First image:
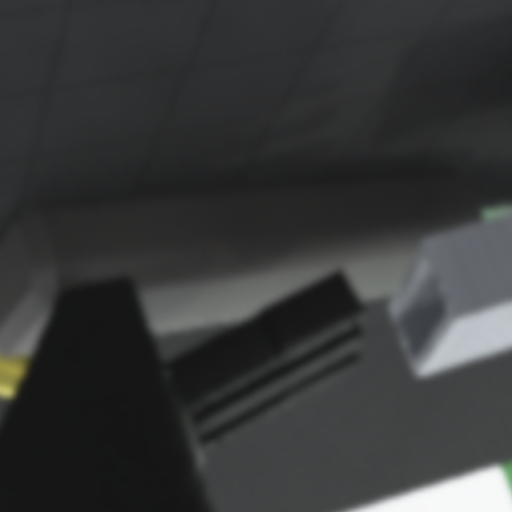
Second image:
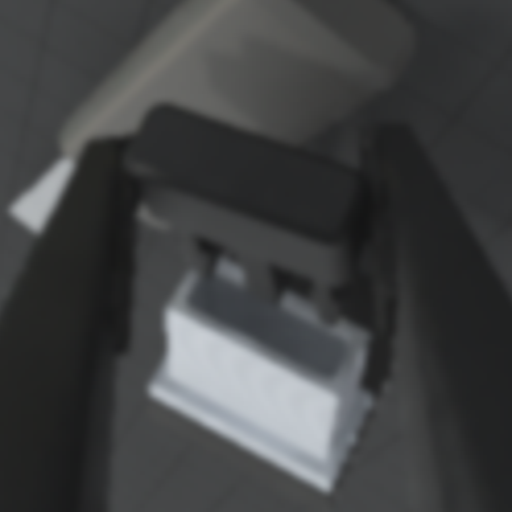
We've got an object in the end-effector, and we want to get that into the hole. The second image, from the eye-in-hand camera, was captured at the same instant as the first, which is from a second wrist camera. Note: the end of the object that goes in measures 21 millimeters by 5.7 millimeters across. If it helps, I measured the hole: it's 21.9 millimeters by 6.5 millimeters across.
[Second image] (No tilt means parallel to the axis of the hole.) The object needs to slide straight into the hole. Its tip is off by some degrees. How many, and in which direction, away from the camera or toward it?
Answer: 9 degrees, away from the camera.
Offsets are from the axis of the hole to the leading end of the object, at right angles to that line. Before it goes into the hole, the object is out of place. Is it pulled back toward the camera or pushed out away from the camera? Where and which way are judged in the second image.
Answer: Pushed out
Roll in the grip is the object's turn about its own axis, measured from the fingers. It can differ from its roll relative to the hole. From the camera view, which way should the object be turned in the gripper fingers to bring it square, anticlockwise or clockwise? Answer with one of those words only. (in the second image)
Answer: anticlockwise
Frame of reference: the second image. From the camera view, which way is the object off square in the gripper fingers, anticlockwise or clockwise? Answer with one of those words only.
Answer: clockwise
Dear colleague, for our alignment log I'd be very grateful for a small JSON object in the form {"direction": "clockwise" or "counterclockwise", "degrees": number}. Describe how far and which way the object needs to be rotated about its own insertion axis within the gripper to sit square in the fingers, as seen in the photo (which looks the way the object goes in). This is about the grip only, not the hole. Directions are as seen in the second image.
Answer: {"direction": "counterclockwise", "degrees": 25}
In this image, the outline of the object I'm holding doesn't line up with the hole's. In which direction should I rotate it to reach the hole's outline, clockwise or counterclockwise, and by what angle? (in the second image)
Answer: Clockwise, 5°.
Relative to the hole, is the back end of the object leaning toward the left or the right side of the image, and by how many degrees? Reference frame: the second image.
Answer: Toward the left side, 7 degrees
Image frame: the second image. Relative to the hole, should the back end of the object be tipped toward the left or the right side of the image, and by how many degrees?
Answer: Toward the right side, 7 degrees
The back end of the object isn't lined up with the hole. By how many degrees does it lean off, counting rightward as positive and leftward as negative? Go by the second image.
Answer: -7°
